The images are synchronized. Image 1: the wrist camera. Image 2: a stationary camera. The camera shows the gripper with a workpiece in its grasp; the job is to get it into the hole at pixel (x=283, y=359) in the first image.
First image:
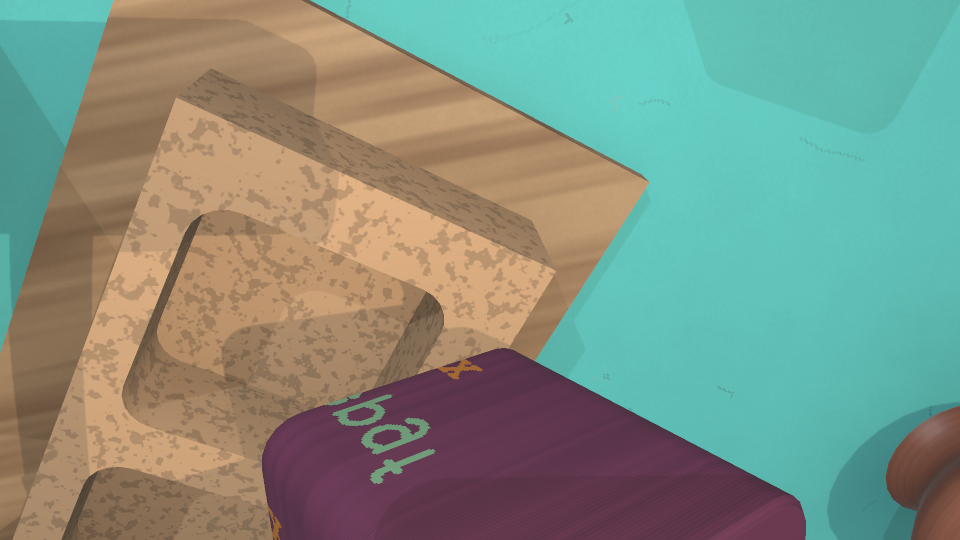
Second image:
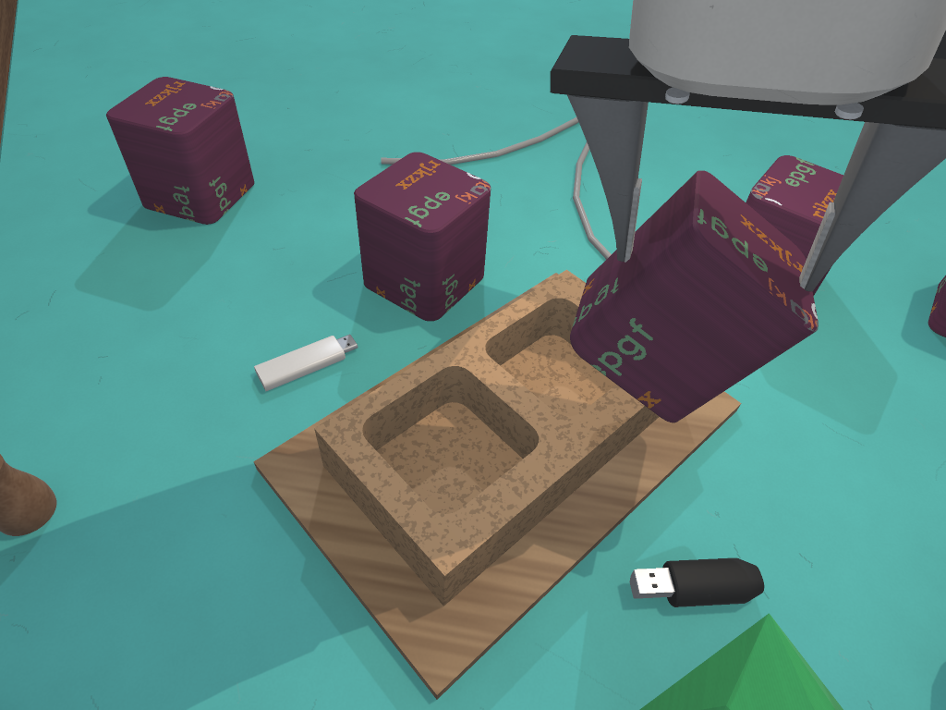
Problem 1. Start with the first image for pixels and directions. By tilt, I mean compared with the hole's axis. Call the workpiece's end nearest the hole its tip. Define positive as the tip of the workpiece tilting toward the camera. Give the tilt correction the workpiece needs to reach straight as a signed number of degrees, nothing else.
13

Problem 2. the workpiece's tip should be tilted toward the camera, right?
yes

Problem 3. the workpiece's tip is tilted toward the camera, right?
no

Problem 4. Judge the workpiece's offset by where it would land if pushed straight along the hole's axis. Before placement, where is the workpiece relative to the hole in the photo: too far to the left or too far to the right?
It's too far to the right.

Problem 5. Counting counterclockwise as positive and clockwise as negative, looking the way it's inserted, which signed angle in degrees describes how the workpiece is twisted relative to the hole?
28°

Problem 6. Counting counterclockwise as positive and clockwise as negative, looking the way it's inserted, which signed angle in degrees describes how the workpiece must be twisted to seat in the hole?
-28°

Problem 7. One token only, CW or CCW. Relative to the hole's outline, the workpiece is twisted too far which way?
CCW

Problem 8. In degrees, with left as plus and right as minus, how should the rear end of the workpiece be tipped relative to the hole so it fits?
+26°

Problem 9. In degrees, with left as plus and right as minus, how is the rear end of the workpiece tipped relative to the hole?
-26°

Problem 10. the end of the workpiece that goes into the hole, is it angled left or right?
left

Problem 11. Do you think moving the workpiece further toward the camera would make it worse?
No

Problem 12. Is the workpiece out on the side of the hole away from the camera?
Yes

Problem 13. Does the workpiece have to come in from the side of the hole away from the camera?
Yes
